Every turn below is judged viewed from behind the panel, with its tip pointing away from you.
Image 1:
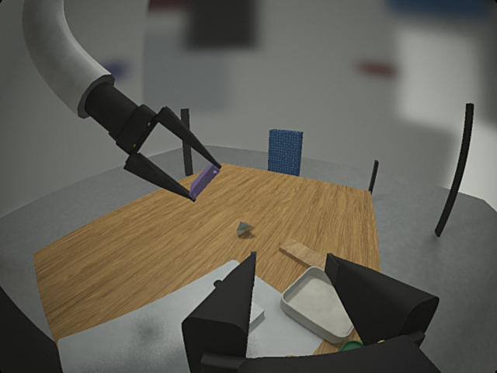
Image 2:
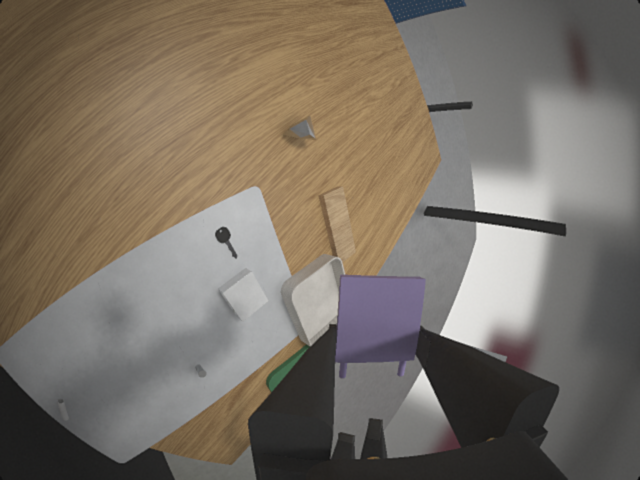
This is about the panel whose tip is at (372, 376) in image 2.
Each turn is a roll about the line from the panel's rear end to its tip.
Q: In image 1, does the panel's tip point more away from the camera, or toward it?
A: toward

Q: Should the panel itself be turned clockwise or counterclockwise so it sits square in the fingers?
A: clockwise

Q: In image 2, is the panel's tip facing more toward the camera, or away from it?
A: away
